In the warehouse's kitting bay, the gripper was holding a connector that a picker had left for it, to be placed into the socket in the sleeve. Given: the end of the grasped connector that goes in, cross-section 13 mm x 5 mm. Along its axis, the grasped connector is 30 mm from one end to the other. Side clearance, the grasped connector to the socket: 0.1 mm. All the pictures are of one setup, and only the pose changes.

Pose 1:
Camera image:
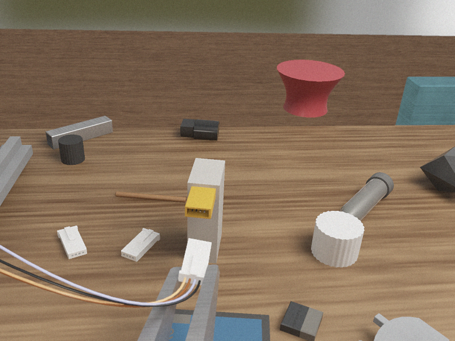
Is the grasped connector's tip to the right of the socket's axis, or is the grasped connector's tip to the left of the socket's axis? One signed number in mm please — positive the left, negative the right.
-5.4
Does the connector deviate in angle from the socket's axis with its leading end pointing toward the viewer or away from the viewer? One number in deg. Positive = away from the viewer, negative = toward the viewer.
+1
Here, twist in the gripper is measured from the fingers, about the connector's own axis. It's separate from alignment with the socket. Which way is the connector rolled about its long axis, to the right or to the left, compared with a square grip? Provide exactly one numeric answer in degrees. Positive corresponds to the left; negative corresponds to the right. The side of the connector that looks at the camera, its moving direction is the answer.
-20

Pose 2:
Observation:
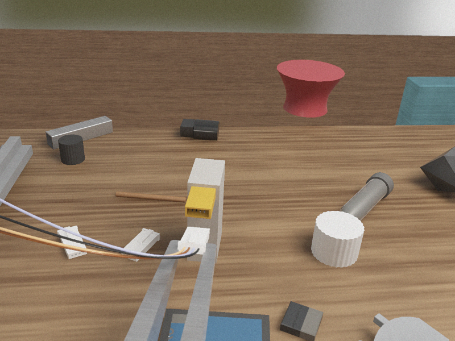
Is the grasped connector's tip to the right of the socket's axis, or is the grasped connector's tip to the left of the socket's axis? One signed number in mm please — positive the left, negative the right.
-3.2
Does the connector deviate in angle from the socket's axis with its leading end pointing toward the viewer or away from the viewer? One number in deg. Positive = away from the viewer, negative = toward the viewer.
+20
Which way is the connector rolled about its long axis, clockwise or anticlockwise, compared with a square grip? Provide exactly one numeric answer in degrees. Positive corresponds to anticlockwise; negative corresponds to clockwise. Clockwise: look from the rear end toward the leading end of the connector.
0

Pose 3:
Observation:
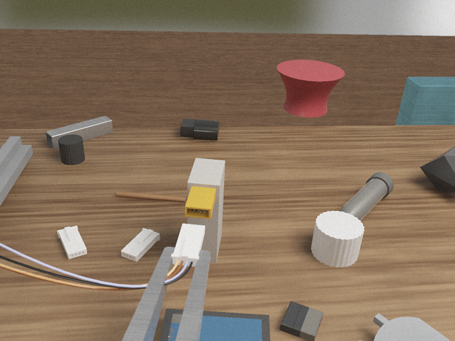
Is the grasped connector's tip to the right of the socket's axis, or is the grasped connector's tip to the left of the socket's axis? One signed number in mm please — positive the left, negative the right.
0.0
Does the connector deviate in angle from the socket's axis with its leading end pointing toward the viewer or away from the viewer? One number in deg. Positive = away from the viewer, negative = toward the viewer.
0
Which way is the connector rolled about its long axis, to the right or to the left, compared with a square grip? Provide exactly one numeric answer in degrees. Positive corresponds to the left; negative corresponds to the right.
0

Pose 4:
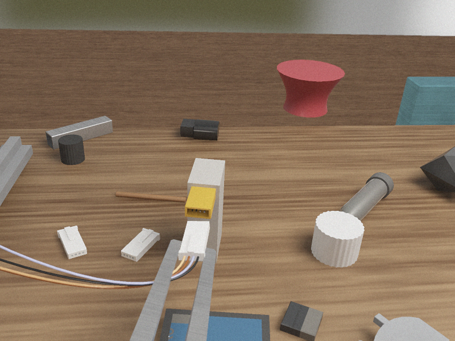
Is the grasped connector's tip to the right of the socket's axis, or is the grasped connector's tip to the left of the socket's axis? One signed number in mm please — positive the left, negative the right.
-2.3
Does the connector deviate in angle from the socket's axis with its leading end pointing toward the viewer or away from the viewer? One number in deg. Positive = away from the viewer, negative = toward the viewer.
0
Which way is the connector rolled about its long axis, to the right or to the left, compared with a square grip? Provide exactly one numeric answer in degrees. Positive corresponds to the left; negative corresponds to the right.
+15

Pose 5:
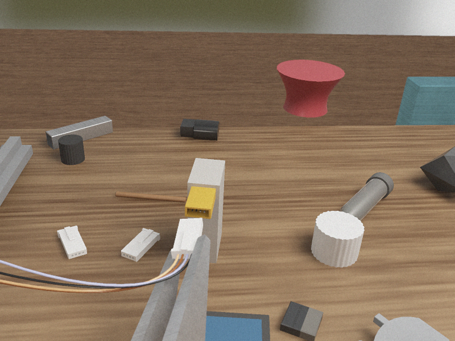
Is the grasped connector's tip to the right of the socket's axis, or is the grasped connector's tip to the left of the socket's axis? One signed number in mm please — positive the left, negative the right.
+2.1
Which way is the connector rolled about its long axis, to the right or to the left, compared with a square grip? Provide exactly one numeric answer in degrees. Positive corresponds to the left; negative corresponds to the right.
-29

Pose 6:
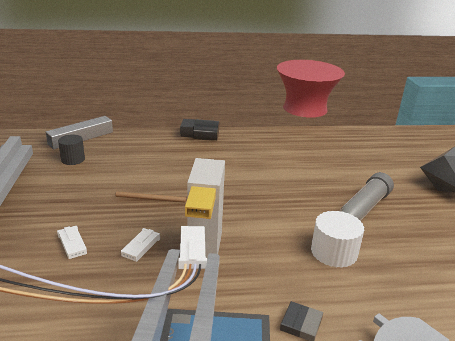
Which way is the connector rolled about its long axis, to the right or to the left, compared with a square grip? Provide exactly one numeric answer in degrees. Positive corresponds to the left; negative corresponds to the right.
0
